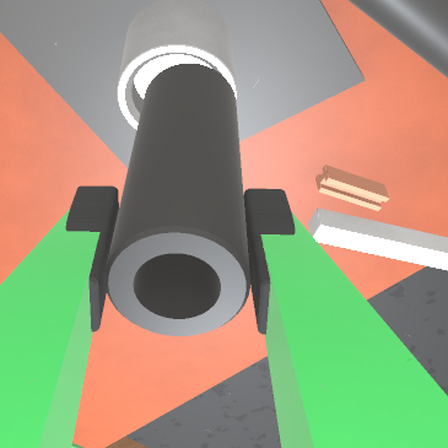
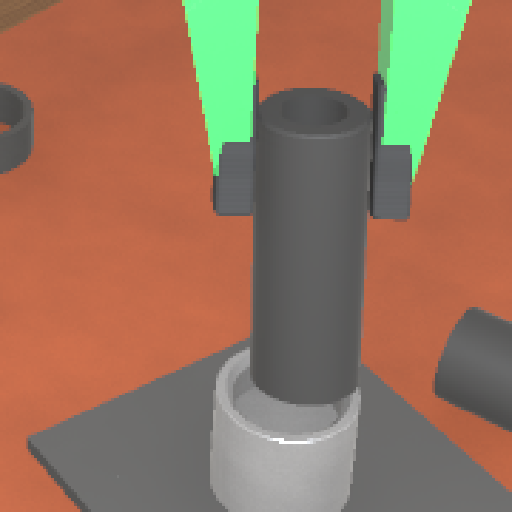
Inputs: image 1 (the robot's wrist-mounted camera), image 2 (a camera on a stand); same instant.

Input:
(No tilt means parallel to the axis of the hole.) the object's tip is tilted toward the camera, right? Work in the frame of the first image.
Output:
no
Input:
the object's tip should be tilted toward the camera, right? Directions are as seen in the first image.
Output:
yes
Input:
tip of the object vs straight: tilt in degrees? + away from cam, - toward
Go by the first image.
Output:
+8°
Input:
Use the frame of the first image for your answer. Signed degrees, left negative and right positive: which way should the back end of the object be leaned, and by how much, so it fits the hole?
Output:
+2°
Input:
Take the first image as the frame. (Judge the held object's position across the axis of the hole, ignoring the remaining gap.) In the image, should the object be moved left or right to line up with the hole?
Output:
Left
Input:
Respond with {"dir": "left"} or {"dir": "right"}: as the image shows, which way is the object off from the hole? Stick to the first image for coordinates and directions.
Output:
{"dir": "right"}
